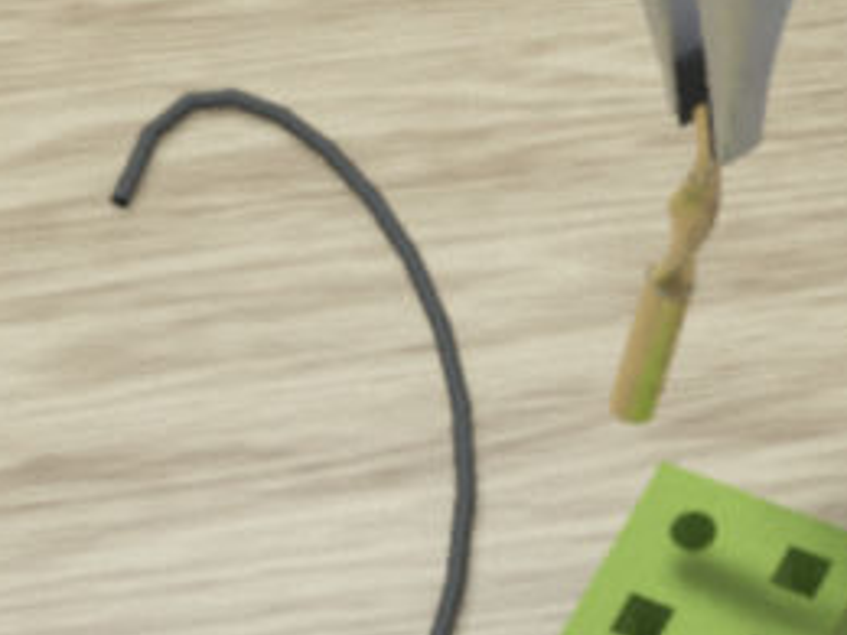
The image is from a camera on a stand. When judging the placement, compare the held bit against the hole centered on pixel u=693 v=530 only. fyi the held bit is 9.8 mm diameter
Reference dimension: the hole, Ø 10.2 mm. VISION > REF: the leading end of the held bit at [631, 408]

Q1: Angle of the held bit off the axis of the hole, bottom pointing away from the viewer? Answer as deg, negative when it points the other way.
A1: -1

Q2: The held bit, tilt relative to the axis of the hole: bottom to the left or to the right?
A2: left

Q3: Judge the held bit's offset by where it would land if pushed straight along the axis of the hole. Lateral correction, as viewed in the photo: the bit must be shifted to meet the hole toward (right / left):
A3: Right

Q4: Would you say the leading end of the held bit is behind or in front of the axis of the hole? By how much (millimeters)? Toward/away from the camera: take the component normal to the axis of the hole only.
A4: behind, 5.7 mm

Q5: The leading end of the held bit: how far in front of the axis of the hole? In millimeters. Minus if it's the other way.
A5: -5.7
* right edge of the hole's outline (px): [717, 527]
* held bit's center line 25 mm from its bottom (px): [654, 333]
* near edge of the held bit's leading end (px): [633, 424]
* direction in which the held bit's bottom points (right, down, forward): [-0.27, 0.57, 0.77]
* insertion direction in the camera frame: [-0.03, 0.55, 0.84]
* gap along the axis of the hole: 39.7 mm
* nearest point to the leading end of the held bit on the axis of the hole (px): [681, 426]
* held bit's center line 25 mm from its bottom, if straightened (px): [622, 336]
